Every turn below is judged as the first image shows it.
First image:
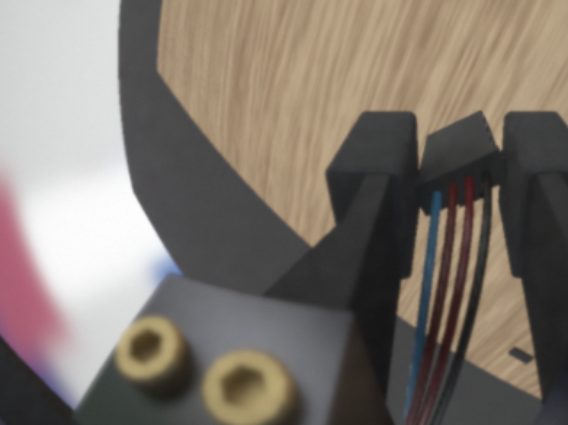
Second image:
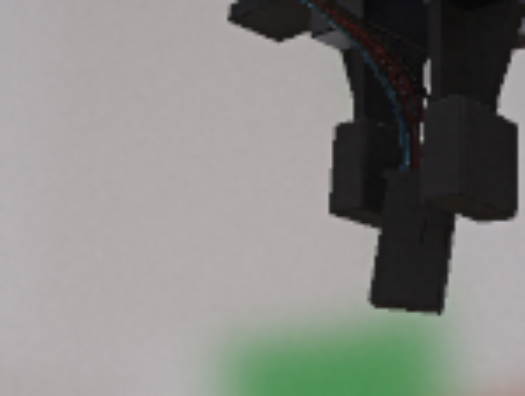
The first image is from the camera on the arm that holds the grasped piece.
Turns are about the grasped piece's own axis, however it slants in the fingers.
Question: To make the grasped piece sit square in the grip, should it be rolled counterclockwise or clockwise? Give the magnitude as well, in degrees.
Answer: 26.5 degrees clockwise
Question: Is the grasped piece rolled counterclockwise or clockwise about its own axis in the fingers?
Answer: counterclockwise
